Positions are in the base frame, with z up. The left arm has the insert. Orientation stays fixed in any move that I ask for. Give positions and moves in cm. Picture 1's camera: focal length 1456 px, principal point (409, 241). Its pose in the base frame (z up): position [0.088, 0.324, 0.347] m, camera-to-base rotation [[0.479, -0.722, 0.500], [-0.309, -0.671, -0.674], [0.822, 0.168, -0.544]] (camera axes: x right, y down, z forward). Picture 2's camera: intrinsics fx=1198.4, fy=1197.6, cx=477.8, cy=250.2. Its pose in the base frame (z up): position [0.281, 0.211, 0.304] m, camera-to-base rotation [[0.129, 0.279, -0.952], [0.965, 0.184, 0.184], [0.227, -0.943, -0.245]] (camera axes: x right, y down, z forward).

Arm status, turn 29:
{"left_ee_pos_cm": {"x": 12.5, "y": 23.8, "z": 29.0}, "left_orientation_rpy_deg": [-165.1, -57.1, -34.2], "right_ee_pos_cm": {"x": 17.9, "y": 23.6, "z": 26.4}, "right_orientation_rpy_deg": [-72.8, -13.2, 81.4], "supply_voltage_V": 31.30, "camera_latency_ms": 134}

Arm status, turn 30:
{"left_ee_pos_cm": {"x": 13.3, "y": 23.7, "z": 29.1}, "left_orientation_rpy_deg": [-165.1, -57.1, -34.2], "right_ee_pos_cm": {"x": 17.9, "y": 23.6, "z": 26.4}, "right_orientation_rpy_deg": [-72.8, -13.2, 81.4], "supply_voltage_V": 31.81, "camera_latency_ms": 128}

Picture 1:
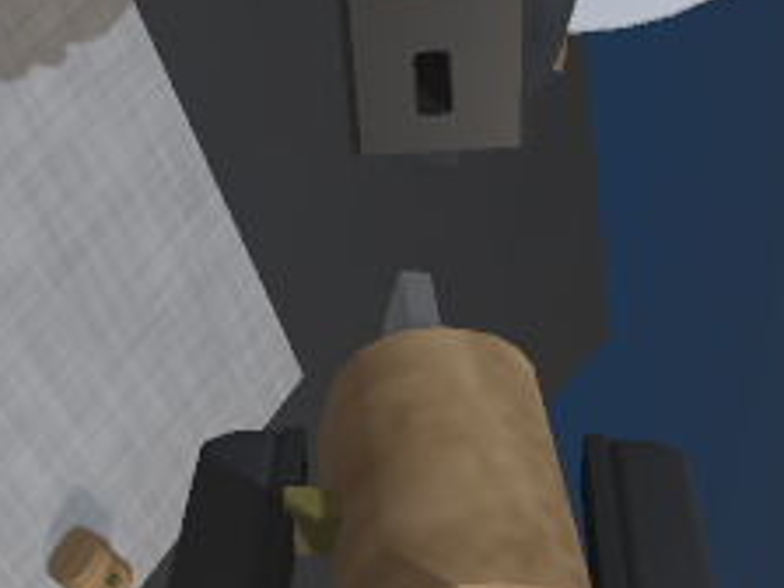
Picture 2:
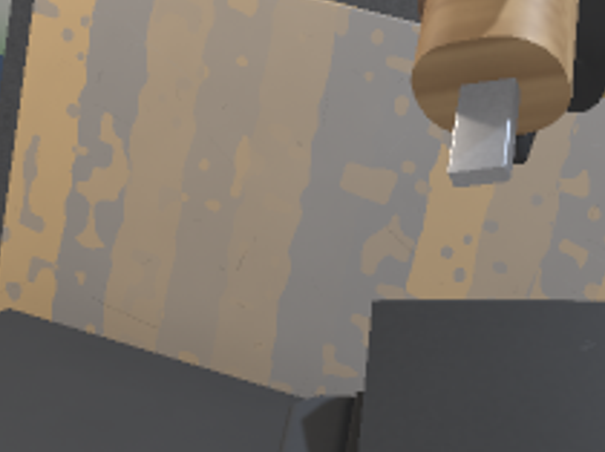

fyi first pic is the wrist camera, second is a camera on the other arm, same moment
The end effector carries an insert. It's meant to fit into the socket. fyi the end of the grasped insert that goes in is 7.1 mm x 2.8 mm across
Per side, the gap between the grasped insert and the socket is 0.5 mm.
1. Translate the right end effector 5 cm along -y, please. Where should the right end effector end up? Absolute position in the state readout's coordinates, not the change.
{"x": 17.9, "y": 18.6, "z": 26.4}
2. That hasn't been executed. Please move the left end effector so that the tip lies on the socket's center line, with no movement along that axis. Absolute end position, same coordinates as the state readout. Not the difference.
{"x": 13.5, "y": 23.7, "z": 29.4}
